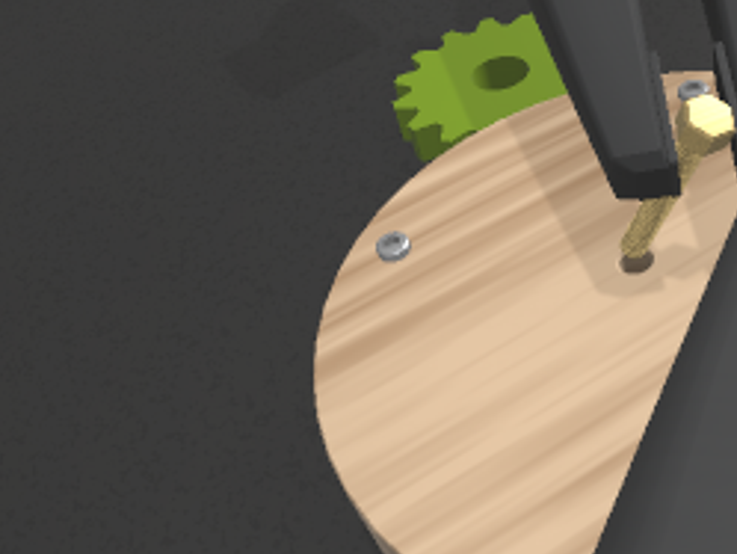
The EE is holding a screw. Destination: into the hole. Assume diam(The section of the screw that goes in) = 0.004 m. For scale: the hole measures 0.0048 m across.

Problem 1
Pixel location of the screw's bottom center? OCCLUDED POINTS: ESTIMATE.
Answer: (632, 247)
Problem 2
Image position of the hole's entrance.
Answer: (634, 260)
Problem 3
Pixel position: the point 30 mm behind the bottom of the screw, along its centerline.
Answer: (703, 127)
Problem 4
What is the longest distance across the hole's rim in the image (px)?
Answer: 33 px
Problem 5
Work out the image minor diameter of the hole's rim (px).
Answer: 23 px
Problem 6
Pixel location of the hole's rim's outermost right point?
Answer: (651, 257)
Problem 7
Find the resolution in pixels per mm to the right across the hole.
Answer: 6.9
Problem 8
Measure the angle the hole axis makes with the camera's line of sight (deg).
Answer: 46 degrees
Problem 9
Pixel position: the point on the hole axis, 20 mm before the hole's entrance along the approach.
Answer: (615, 151)
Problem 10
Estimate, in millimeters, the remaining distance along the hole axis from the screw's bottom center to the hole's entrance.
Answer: 2 mm
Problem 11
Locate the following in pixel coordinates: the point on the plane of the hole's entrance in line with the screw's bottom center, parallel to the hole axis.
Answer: (634, 259)
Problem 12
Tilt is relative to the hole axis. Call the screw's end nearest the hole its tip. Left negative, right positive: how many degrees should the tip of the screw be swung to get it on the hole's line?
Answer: 21°
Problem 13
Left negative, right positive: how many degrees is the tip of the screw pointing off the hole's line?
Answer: -21°
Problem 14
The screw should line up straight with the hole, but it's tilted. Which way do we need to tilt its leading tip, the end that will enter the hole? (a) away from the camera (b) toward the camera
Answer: b
